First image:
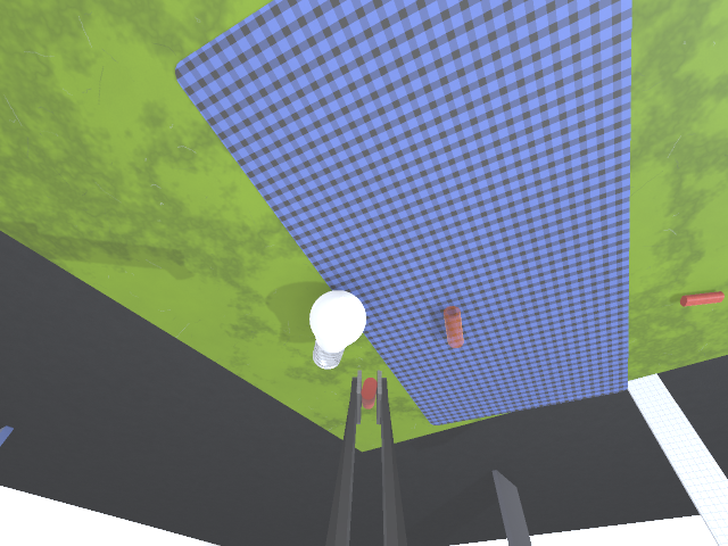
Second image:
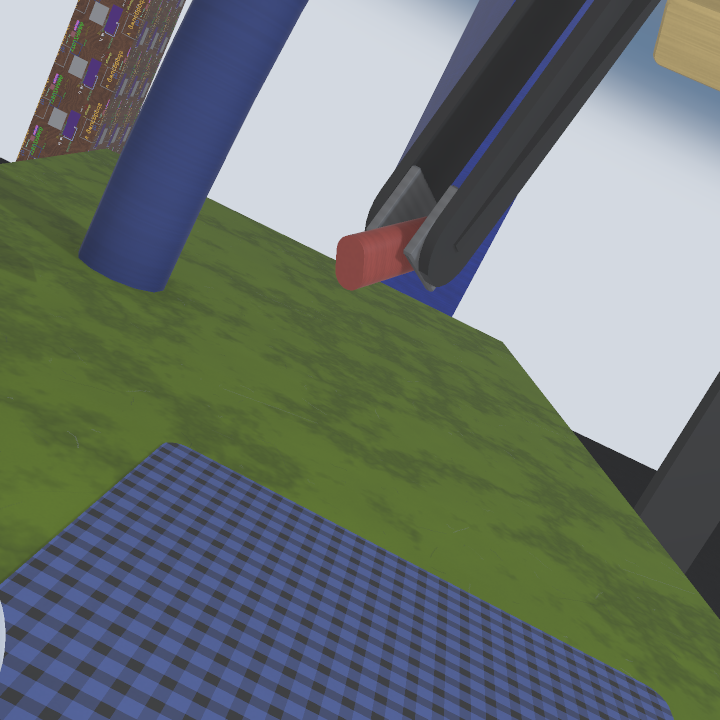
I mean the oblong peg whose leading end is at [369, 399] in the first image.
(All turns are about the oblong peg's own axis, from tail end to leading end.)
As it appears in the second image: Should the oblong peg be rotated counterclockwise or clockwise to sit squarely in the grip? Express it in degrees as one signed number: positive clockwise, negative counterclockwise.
15
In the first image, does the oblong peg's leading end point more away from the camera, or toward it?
Away
